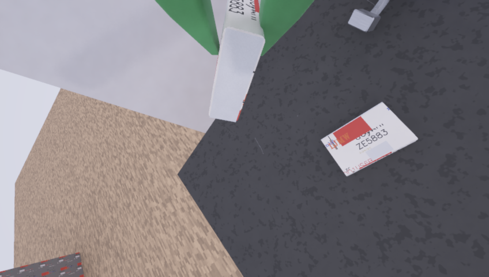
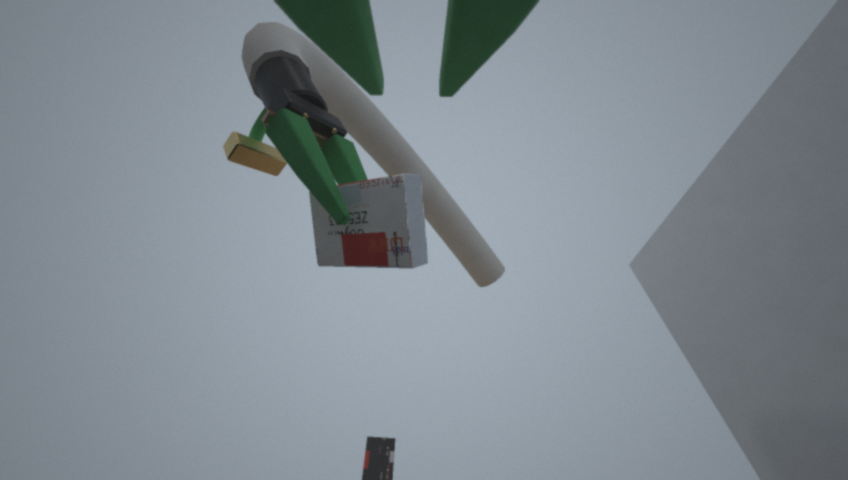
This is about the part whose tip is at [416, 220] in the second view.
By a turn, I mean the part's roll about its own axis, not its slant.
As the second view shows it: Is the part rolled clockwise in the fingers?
no
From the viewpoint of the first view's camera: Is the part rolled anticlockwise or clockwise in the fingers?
clockwise
